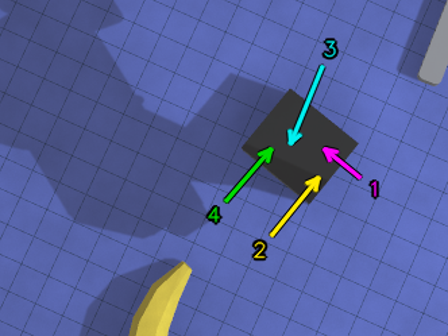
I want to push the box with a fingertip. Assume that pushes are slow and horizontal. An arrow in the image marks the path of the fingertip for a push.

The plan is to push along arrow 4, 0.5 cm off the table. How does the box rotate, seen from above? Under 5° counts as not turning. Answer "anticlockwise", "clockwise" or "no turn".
clockwise
